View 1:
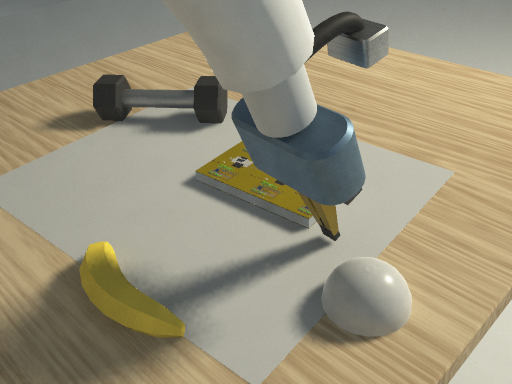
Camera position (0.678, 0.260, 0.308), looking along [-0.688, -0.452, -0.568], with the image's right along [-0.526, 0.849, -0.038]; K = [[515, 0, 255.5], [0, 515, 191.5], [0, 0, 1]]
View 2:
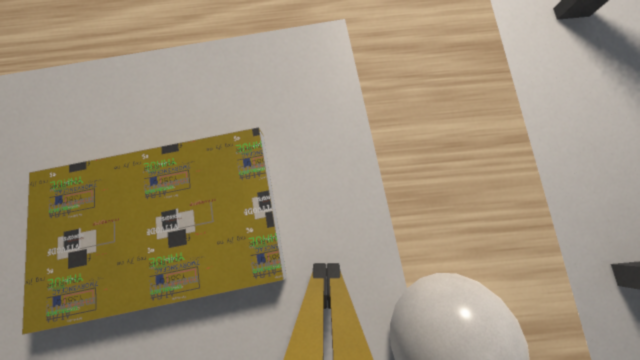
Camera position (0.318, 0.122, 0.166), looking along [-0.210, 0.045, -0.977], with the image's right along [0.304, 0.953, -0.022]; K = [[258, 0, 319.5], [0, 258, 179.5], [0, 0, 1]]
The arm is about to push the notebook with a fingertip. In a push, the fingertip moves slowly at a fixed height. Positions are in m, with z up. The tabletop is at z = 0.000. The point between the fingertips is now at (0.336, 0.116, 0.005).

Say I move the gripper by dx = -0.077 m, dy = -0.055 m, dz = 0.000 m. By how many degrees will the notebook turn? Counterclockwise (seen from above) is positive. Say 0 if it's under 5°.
17

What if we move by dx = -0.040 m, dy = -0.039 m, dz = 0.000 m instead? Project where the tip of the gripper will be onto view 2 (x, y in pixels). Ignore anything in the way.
(247, 224)
